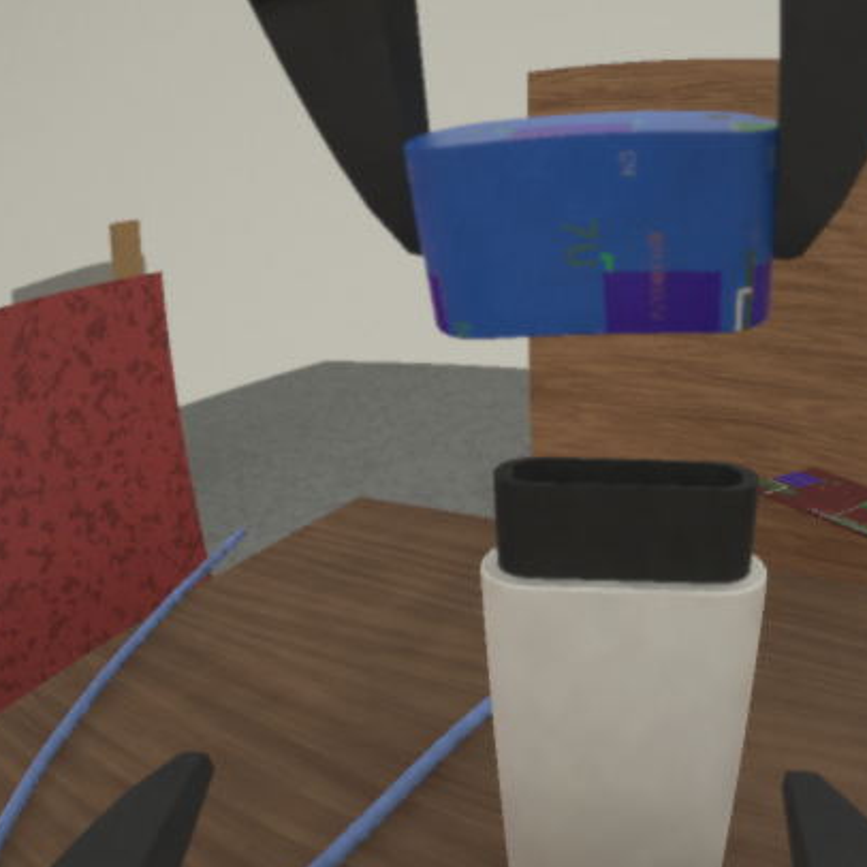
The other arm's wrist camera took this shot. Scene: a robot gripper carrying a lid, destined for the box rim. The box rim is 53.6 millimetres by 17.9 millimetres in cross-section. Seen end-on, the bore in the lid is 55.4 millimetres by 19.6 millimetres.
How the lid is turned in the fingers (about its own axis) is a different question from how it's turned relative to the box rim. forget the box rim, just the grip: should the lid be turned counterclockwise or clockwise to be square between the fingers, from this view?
clockwise
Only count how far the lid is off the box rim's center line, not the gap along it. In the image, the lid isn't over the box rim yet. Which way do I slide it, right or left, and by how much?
Right, 5.3 mm
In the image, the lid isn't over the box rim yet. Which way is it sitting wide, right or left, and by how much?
Left, 5.3 mm
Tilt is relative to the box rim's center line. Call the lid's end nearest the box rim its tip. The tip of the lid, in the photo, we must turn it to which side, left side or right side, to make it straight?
left
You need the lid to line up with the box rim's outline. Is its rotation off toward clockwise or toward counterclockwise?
It's off toward clockwise.
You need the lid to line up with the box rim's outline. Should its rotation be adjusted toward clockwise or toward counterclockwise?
It should be adjusted toward counterclockwise.
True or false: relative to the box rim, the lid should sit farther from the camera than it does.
True
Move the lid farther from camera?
Yes
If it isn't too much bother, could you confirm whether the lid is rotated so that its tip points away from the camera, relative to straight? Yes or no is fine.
Yes
